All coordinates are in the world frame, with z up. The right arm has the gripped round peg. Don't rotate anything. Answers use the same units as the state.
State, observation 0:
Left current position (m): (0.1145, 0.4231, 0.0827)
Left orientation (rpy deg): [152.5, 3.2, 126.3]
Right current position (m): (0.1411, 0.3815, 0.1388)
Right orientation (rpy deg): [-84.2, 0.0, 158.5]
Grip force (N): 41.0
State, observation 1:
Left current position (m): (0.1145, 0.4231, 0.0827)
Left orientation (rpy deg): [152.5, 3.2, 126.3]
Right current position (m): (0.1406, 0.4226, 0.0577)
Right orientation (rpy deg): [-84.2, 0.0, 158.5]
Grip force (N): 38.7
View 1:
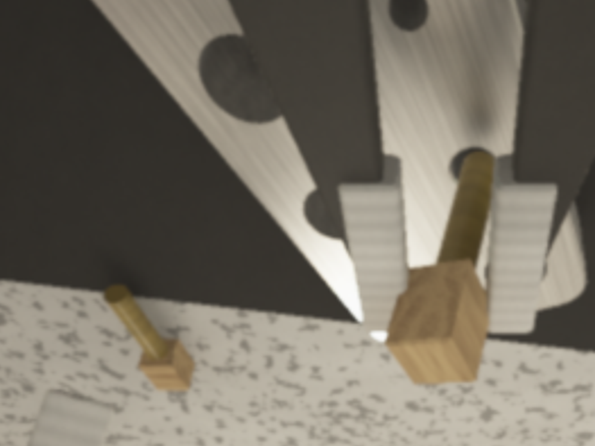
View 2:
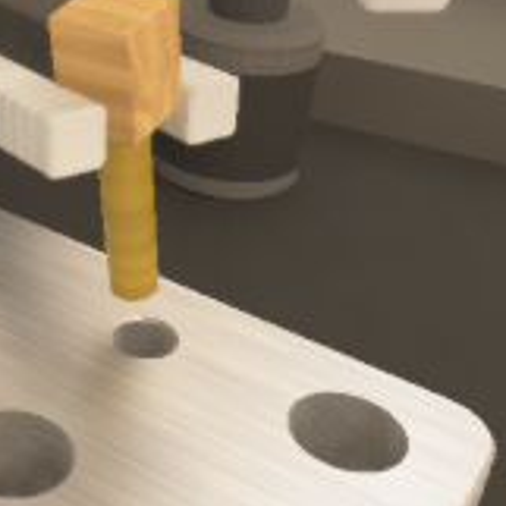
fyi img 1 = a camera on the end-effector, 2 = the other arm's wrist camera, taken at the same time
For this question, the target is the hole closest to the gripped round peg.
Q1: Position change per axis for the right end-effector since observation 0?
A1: (-0.0005, 0.0411, -0.0811)

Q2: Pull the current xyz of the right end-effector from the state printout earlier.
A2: (0.1406, 0.4226, 0.0577)
